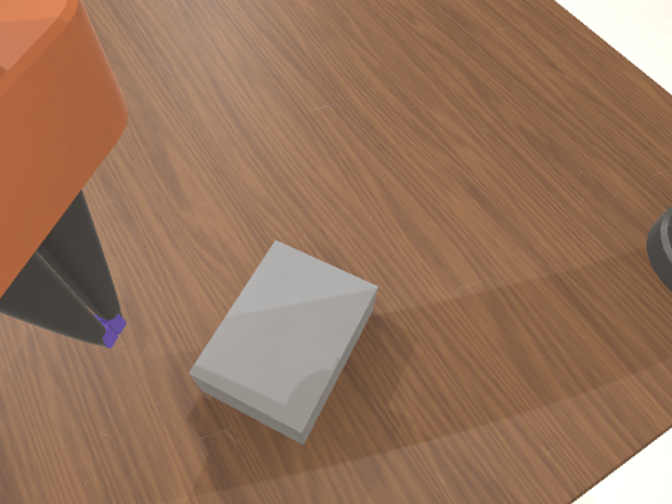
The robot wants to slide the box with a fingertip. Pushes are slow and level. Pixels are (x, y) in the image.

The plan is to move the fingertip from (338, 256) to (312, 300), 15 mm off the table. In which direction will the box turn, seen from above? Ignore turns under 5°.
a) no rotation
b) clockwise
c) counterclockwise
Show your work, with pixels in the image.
In the image, it goes mostly down.
The center of mass is at (289, 339).
The push's line passes through the center of mass.
Pushing down, through the center of mass, slides it with almost no turn.
Answer: a
